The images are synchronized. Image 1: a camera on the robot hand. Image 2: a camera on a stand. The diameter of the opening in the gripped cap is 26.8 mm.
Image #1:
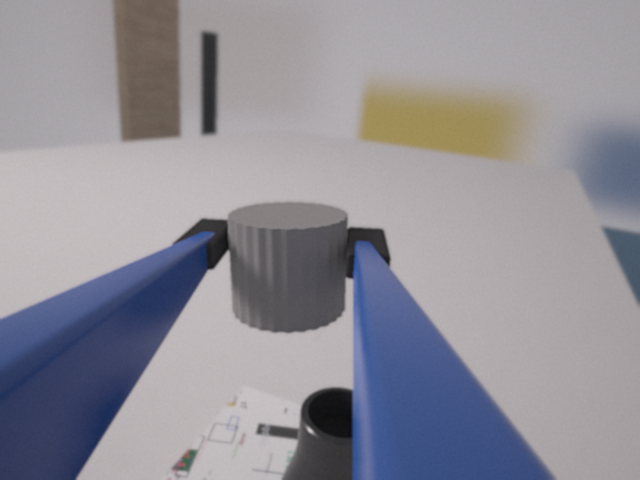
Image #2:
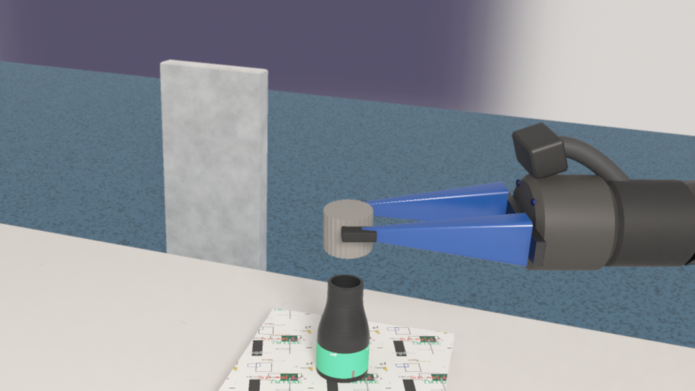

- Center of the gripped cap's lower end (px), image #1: (289, 305)
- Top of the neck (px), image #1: (341, 412)
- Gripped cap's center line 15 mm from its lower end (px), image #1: (288, 257)
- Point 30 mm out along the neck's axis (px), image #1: (352, 328)
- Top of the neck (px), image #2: (345, 281)
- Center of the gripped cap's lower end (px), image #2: (348, 247)
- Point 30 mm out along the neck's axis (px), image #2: (347, 242)
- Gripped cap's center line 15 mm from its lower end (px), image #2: (348, 226)
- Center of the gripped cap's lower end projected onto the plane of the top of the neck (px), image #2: (345, 293)
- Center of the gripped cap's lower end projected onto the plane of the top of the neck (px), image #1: (282, 402)
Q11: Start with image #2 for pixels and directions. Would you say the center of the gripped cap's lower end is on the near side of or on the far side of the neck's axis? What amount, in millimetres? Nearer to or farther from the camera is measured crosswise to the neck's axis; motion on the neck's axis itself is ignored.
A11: Near side, 18.9 mm
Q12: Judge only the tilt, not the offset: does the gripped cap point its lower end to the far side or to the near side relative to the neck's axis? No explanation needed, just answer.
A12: Far side
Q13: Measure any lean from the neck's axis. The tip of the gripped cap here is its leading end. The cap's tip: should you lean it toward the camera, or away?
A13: toward
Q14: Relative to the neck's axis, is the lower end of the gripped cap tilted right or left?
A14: Right
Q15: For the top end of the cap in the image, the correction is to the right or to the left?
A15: right
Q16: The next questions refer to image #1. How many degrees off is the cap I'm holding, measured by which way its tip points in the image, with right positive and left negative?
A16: 5°
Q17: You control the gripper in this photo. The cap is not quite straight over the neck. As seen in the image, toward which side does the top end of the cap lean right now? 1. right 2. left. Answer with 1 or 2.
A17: 2
